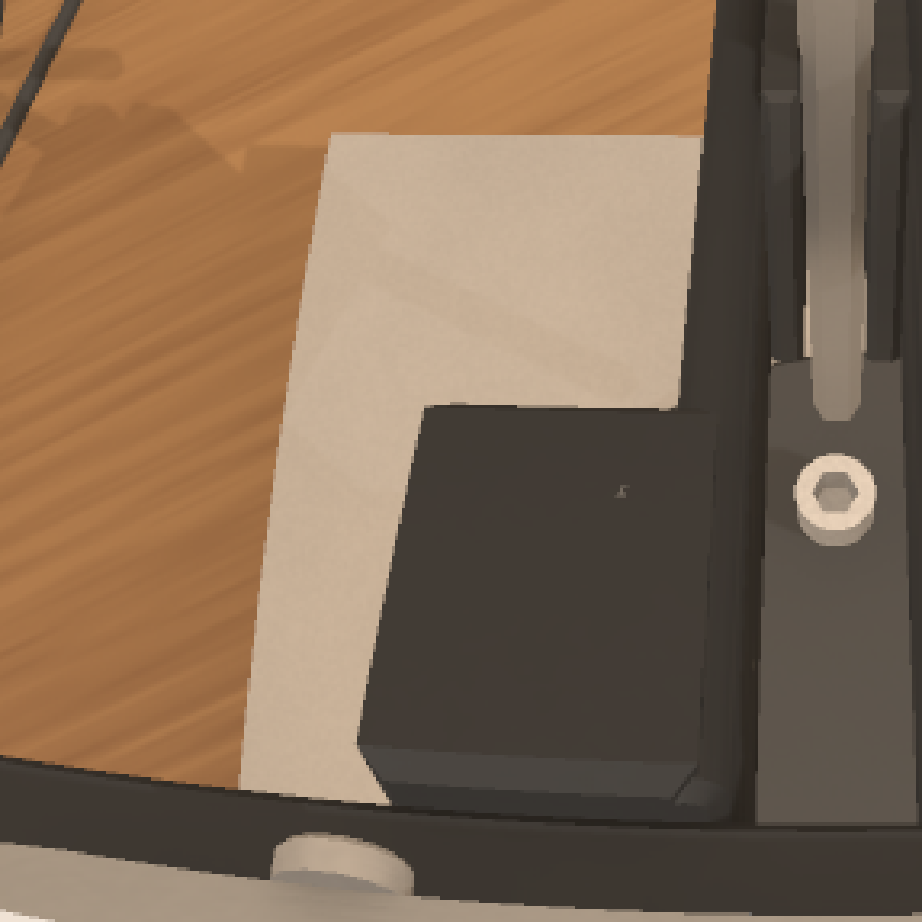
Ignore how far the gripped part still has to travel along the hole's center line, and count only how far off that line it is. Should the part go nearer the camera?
Yes
